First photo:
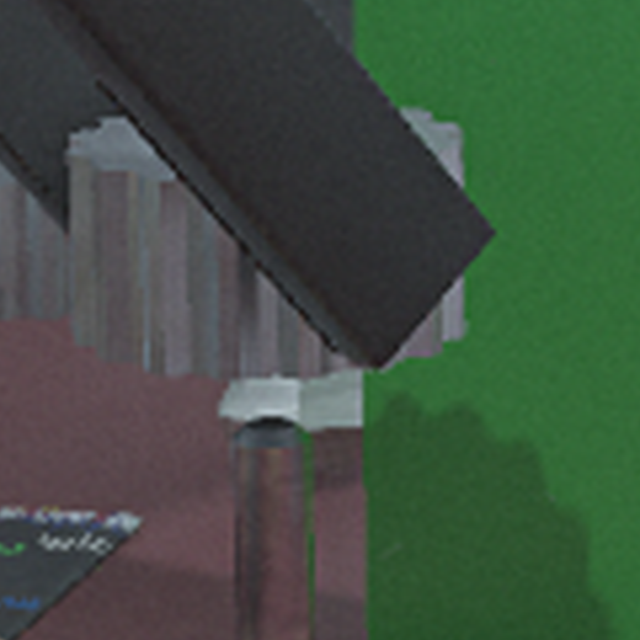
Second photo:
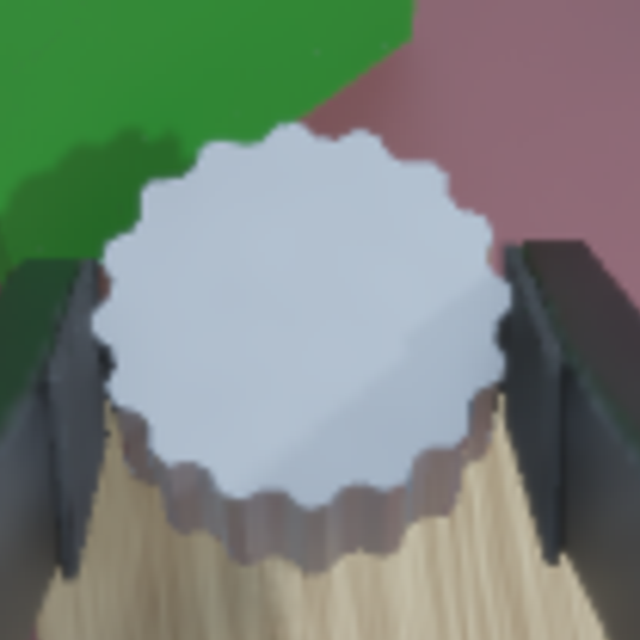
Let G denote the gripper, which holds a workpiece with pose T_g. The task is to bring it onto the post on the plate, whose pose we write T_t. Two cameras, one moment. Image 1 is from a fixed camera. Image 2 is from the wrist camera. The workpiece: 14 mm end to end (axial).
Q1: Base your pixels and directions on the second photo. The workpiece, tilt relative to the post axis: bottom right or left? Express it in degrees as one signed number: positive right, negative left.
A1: 0.0
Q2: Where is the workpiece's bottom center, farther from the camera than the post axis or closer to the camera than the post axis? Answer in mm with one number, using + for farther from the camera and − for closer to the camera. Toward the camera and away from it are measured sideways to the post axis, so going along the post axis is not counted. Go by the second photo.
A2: 0.0
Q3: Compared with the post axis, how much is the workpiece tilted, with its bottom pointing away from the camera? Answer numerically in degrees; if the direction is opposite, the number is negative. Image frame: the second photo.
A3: 0.0
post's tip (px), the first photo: [271, 423]
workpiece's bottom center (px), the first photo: [269, 328]
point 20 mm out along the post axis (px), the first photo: [265, 161]
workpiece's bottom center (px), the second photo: [304, 391]
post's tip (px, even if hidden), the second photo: [305, 428]
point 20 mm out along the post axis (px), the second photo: [301, 319]
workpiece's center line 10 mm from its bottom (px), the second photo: [302, 336]
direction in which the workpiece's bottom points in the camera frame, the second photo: [0.04, 0.32, 0.95]
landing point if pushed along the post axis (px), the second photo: [305, 428]
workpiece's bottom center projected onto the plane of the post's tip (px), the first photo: [271, 423]
